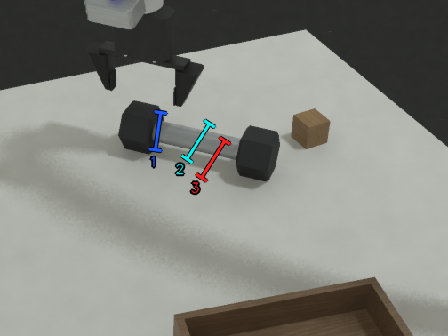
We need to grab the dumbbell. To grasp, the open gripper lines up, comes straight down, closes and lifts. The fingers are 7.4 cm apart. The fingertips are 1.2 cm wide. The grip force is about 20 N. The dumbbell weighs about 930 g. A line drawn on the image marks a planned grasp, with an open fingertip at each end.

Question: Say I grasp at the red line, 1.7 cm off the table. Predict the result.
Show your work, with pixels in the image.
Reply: Open fingertips: (201, 177) and (224, 140)
Way in: clear.
The fingers overlap it by 1.9 cm from their tips.
Width at the pads: 2.5 cm
Once gripped, the pads press on it about 5° from head-on.
Weight: about 930 g
Center of mass: (198, 140), 2.3 cm horizontally from the middle of where it's gripped
That's more twist than the pads can resist.
Answer: It swings in the fingers, since they grip too far from its center of mass.
